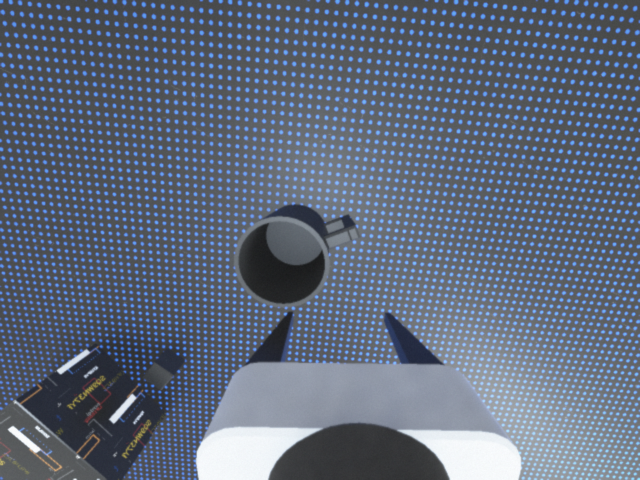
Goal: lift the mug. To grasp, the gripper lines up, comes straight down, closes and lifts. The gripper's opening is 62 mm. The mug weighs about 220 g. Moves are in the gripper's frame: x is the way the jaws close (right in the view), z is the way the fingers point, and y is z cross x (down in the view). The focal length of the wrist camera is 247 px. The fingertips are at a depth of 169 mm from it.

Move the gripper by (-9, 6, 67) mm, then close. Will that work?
No
